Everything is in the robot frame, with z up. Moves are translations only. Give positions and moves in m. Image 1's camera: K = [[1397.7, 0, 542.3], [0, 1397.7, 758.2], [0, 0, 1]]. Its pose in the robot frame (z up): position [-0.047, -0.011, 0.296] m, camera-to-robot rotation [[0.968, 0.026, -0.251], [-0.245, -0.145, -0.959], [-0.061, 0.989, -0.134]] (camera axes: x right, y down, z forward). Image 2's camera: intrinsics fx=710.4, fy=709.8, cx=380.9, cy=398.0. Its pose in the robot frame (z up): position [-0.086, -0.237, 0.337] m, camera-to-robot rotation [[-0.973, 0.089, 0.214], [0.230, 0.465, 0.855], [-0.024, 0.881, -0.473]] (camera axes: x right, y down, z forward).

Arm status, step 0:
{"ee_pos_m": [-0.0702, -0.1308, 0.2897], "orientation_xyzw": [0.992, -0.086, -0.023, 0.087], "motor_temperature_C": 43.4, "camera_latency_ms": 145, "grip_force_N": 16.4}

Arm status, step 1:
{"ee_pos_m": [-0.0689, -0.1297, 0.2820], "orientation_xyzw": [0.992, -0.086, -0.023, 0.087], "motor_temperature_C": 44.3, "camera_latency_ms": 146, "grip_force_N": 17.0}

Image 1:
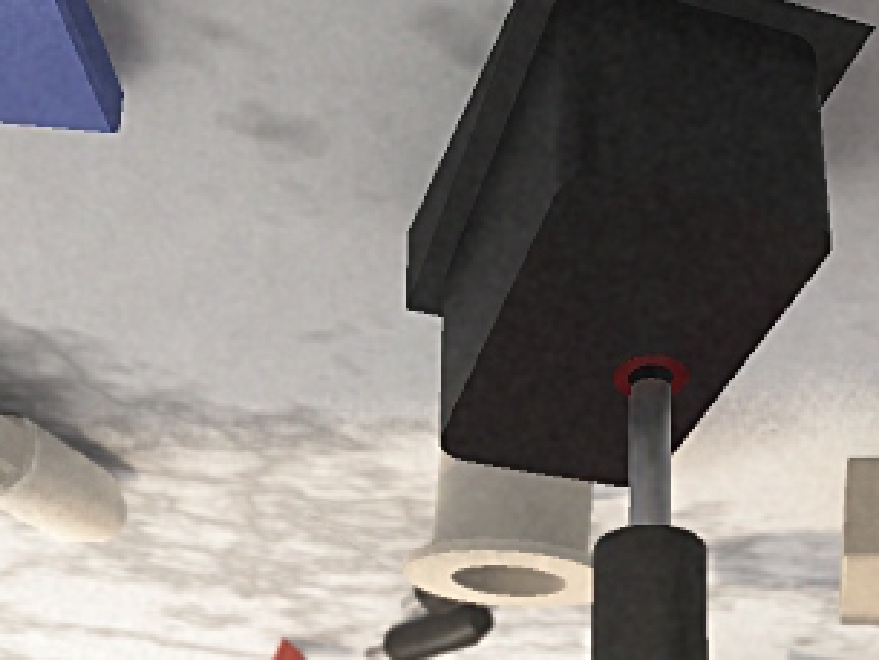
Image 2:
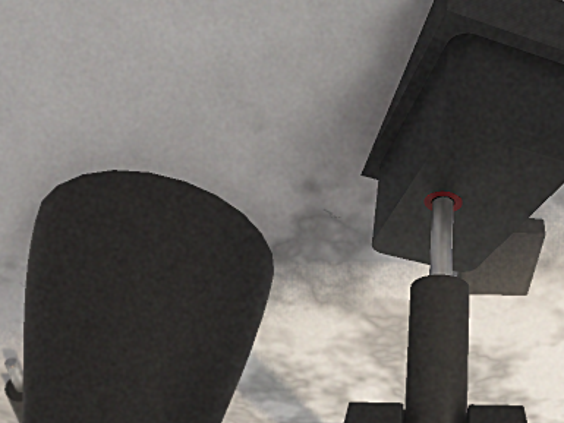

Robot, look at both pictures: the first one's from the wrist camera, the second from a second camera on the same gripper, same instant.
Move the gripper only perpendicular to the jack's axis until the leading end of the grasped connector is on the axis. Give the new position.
[-0.0688, -0.1289, 0.2818]
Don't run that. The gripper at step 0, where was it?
[-0.0702, -0.1308, 0.2897]
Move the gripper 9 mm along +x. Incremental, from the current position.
[0.0090, 0.0000, 0.0000]
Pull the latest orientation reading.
[0.992, -0.086, -0.023, 0.087]
